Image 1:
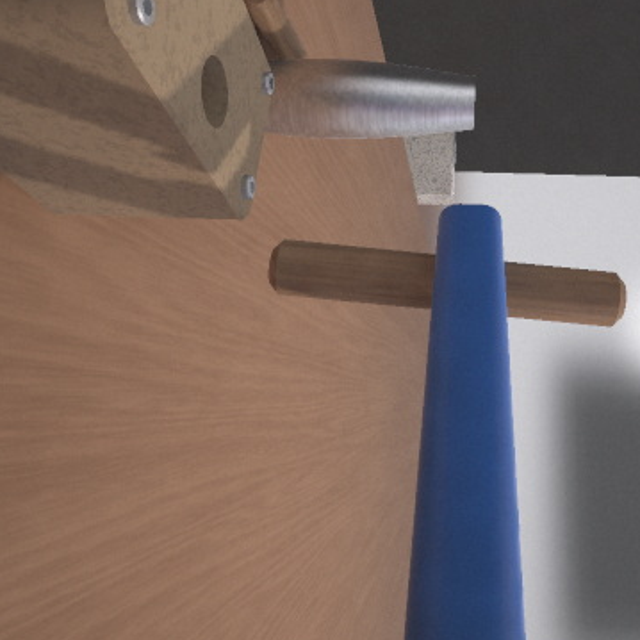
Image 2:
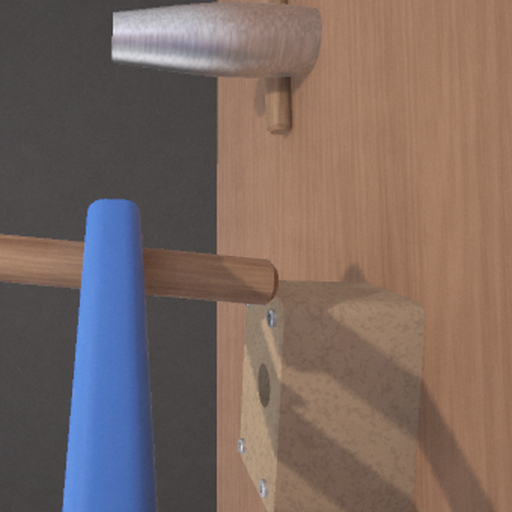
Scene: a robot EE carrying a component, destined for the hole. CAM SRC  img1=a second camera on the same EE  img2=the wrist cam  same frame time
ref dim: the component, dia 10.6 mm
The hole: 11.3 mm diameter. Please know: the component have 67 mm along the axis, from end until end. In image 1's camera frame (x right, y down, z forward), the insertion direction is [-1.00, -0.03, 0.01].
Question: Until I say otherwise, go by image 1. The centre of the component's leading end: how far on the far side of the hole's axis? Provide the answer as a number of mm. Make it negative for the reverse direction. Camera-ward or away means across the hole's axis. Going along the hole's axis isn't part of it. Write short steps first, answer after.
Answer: Image 1: leading end at (273, 266), hole at (215, 92)
Image 2: leading end at (272, 282), hole at (263, 385)
Let g be the gap along the axis, d the offset away from image 1's camera, and s the offset downward in image 1
s ≈ 29.6 mm
In image 1 it looks 8.9 mm out along the axis: 0.94 g + 0.35 d - 0.05 s = 8.9
In image 2 it looks -22.8 mm across the axis (down is positive): -0.99 d - 0.15 s = -22.8
Solving: g = 4.1 mm, d = 18.5 mm
So: 18.5

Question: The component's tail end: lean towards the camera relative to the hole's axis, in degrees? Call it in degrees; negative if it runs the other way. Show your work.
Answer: Leading end at (273, 266)
50 mm back along its center line: (534, 291)
If it were straight, that would be at (537, 274)
The difference has a component of 2.1 px away from the camera
At about 0.88 px/mm, that's 2.1 / 0.88 = 2.4 mm
Its tail end leans asin(2.4 / 50) = 3° that way, so its leading end points towards the camera
So: -3

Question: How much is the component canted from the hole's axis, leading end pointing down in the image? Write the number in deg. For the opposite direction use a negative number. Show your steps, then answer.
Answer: Leading end at (273, 266)
50 mm back along its center line: (534, 291)
If it were straight, that would be at (537, 274)
The difference has a component of 19.4 px down in the image
At about 5.21 px/mm, that's 19.4 / 5.21 = 3.7 mm
Its tail end leans asin(3.7 / 50) = 4° that way, so its leading end points up in the image
So: -4

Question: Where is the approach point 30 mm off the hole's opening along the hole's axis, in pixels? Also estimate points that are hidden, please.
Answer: (404, 97)

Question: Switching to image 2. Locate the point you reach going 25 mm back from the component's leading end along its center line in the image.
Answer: (165, 273)

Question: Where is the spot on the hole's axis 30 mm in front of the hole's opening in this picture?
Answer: (150, 382)

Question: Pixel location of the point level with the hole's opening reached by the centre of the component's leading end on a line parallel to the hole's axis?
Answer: (290, 283)

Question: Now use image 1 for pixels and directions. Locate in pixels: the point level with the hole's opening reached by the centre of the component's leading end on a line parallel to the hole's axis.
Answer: (252, 265)

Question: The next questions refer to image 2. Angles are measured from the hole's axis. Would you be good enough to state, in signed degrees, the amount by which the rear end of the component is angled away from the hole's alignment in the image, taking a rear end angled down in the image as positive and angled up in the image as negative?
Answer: -4°

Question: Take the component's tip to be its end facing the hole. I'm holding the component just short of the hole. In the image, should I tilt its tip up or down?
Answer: Up
